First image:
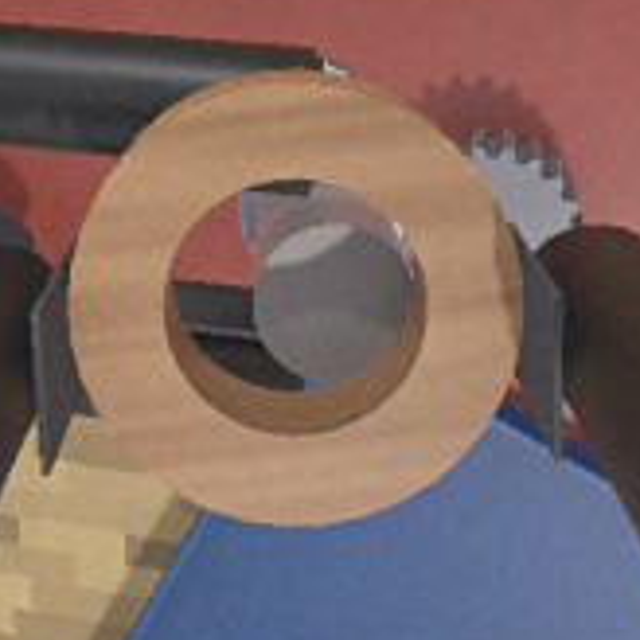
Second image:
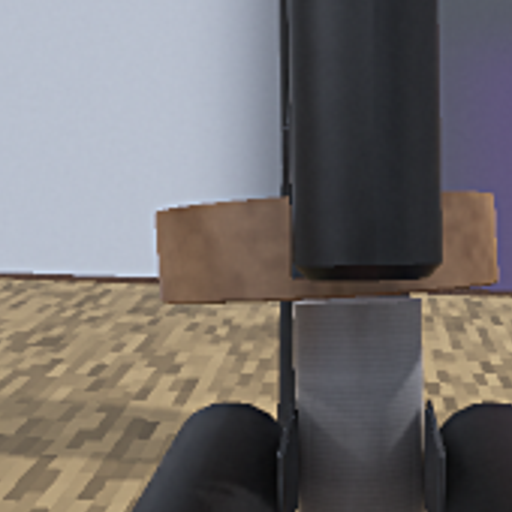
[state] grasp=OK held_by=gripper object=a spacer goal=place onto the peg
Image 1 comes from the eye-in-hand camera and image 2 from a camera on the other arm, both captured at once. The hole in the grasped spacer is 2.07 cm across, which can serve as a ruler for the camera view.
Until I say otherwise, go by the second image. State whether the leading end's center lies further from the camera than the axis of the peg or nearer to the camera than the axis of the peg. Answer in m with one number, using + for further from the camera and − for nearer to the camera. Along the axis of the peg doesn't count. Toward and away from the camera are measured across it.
-0.0038
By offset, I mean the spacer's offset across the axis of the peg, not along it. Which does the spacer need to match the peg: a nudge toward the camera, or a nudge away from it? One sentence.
It needs a nudge away from the camera.
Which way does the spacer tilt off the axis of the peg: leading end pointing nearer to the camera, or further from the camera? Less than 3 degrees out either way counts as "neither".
neither
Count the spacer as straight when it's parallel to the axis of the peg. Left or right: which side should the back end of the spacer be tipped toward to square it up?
Right
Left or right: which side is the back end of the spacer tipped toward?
Left
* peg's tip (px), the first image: (335, 304)
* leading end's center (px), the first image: (292, 274)
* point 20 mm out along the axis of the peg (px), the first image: (348, 400)
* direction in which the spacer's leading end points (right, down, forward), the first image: [0.02, -0.11, 0.99]
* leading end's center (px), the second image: (330, 292)
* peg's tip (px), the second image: (356, 300)
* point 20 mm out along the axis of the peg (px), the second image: (351, 118)
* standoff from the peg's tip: 0.0011 m
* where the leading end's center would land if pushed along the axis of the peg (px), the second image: (330, 302)
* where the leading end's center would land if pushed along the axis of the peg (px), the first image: (292, 270)
